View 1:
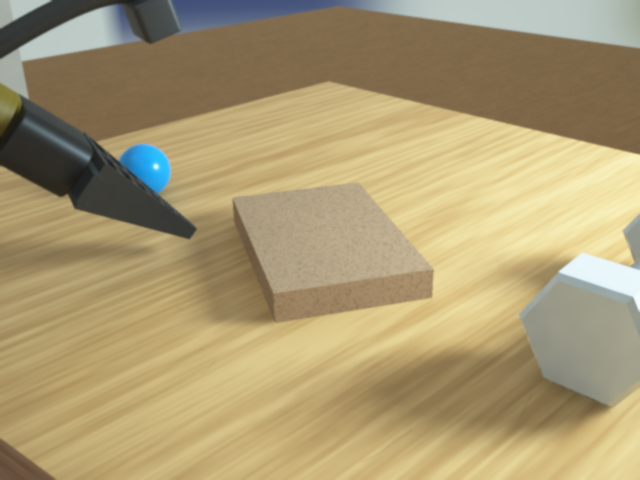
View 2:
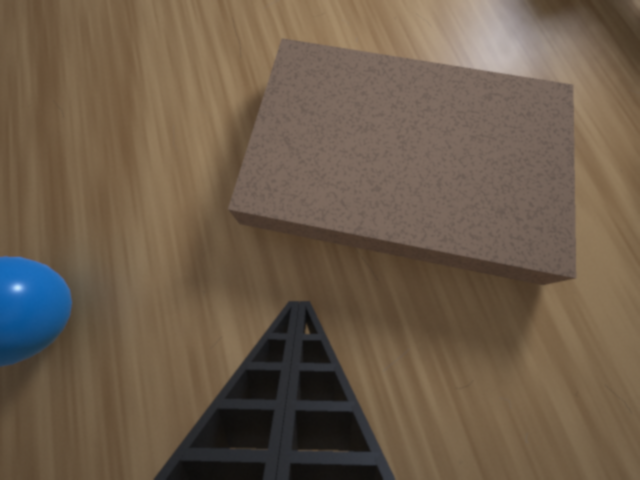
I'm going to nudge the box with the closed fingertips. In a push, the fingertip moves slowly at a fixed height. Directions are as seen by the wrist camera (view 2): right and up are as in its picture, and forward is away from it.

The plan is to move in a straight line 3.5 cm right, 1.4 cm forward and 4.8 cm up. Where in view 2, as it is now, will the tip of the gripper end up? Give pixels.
(376, 200)

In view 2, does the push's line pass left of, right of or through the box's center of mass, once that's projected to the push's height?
Through it

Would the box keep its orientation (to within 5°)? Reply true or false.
true
